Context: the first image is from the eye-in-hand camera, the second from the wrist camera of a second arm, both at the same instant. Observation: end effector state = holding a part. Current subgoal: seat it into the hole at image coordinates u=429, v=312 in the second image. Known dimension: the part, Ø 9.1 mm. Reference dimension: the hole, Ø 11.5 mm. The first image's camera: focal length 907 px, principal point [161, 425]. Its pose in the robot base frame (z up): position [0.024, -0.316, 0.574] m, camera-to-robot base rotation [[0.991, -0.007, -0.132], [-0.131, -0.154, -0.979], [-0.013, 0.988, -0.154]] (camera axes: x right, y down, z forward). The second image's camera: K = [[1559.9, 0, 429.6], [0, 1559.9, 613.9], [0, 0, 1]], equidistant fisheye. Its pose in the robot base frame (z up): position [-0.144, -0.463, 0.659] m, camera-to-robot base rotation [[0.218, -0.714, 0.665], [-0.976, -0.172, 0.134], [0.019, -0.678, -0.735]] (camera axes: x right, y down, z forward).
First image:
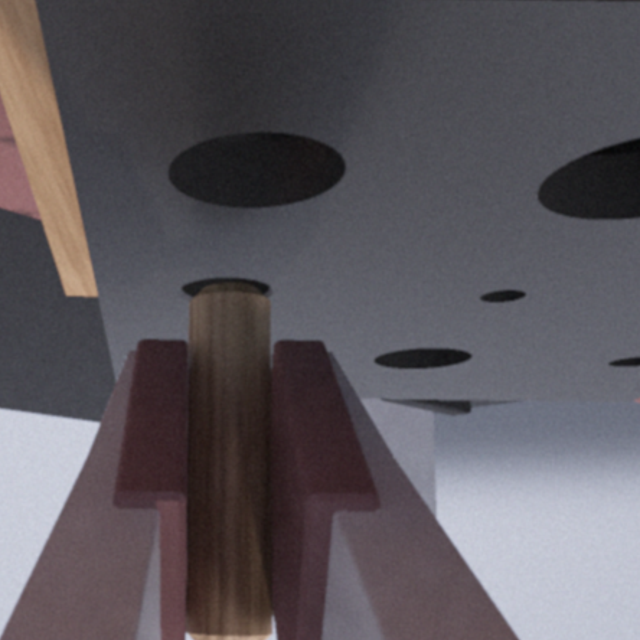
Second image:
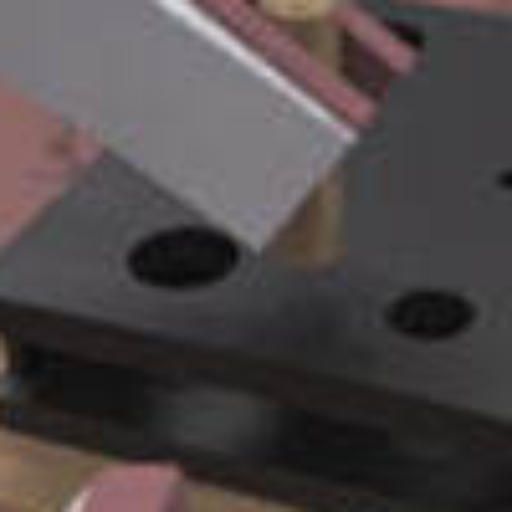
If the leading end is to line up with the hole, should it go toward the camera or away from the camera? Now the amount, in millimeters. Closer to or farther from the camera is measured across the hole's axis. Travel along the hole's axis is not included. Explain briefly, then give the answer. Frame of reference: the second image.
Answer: The second image: leading end at [306, 256], hole at [429, 312]
The first image: leading end at [229, 291], hole at [225, 292]
Let g be the gap along the axis, d the offset away from the second image's camera, and s the offset to the right in the second image
s ≈ -16.0 mm
In the second image it looks 7.1 mm out along the axis: 0.81 g + 0.59 d + 0.03 s = 7.1
In the first image it looks 0.4 mm across the axis (right is positive): 0.95 d + 0.31 s = 0.4
Solving: g = 5.2 mm, d = 5.6 mm
Answer: Toward, 5.6 mm
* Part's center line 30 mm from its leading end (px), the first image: [229, 566]
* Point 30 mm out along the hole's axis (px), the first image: [225, 524]
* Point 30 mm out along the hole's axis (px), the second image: [434, 111]
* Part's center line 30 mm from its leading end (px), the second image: [299, 52]
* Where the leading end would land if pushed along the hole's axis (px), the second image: [307, 288]
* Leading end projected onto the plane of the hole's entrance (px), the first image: [229, 246]
